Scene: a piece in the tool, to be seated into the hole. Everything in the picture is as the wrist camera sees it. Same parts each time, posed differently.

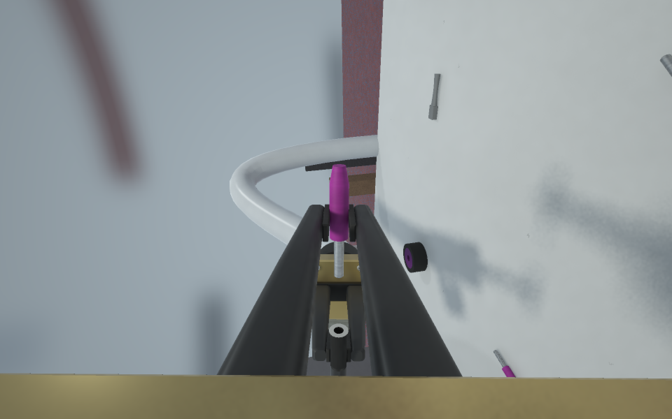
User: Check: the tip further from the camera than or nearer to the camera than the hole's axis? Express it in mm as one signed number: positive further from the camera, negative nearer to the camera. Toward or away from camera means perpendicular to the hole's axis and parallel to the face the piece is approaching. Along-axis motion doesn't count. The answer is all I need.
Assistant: 0.0
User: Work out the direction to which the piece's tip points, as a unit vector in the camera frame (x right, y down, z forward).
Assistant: [0.00, 0.94, 0.34]

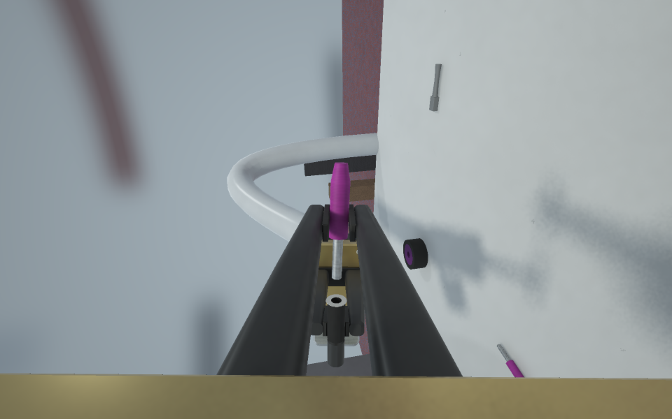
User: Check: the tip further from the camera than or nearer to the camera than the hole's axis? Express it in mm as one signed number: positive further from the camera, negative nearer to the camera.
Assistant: +0.1
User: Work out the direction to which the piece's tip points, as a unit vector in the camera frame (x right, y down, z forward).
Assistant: [-0.04, 0.97, 0.24]

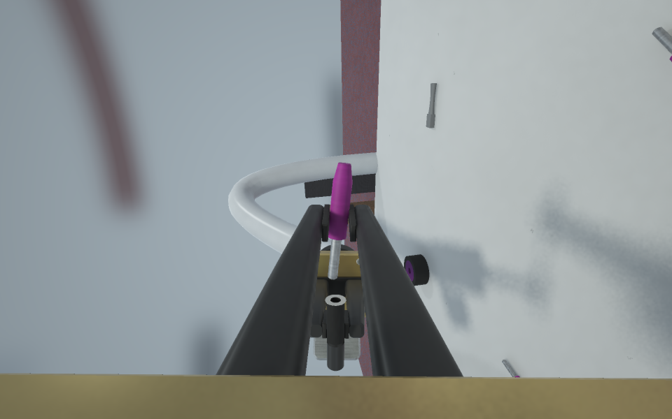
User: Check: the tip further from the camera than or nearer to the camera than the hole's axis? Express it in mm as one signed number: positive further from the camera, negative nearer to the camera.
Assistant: -0.1
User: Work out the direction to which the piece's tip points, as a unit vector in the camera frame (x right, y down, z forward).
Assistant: [-0.10, 0.96, 0.25]

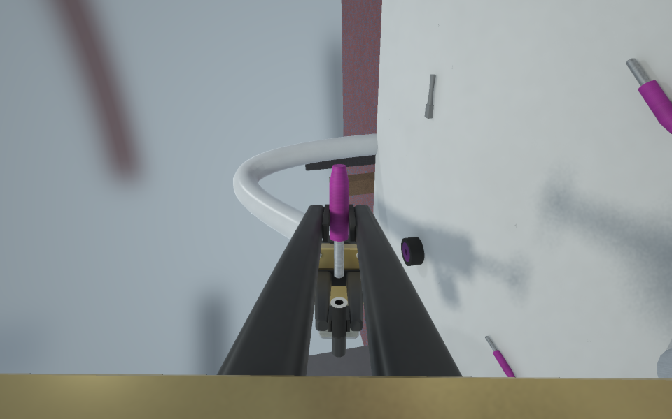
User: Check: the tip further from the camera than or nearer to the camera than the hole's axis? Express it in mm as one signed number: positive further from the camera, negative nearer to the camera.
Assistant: -19.8
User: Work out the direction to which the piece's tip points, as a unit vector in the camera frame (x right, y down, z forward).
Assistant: [0.00, 0.94, 0.34]

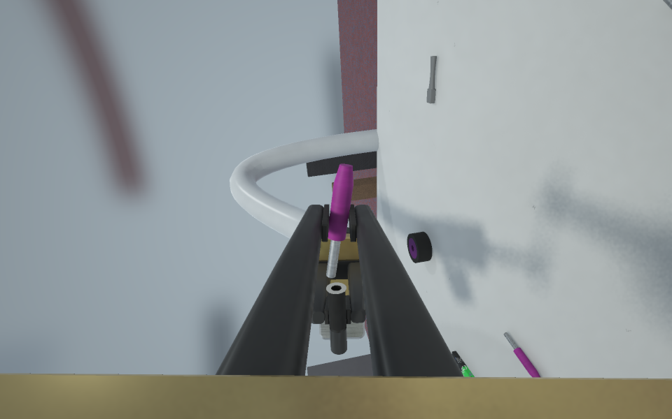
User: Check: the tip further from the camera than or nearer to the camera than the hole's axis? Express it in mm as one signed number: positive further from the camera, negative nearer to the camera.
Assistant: -1.2
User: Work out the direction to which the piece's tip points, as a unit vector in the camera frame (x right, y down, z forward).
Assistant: [-0.13, 0.94, 0.32]

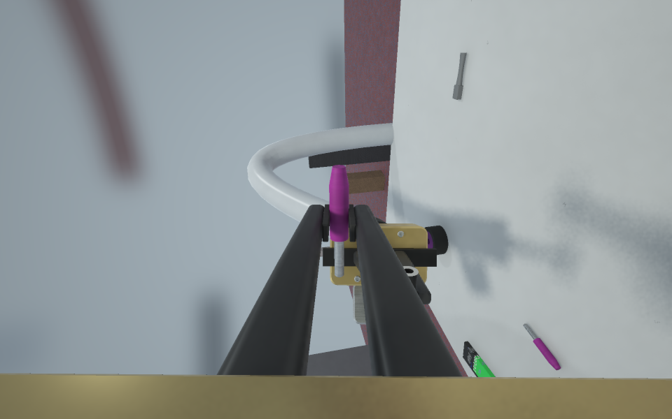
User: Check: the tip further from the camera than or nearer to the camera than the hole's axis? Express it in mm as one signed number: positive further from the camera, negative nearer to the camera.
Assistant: -14.6
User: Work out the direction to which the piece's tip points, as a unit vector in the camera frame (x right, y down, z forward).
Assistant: [0.01, 0.93, 0.38]

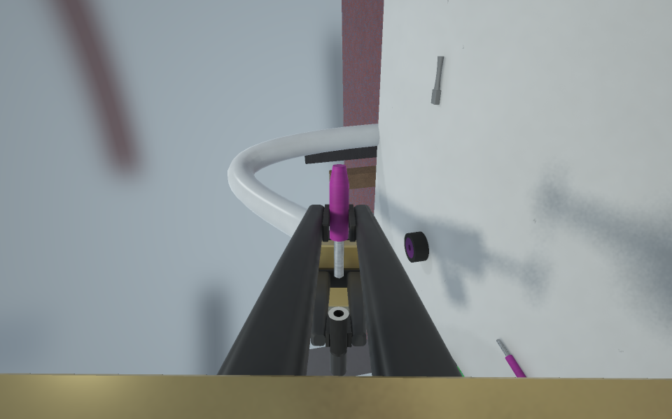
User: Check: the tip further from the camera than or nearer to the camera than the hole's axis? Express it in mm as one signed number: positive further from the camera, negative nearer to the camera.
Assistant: +4.2
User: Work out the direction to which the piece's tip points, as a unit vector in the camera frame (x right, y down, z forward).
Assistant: [0.00, 0.94, 0.34]

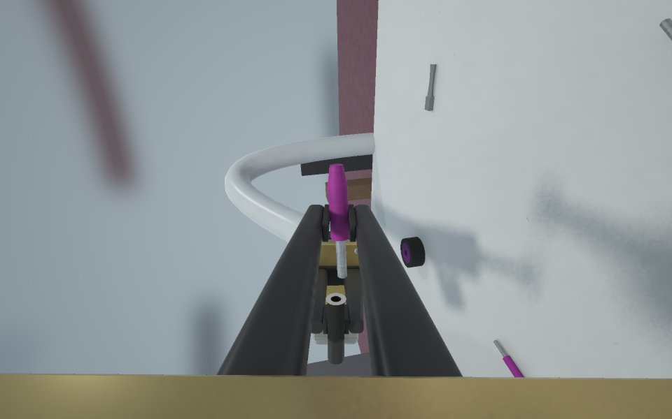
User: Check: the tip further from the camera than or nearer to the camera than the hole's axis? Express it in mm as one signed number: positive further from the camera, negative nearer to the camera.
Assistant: -0.4
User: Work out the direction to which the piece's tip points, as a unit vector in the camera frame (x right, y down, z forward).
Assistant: [0.05, 0.95, 0.32]
